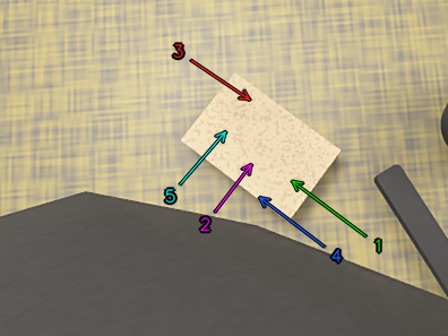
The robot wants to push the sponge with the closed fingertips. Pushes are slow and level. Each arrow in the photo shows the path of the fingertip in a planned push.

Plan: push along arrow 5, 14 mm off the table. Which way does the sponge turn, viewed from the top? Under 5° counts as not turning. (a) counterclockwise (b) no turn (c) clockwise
c
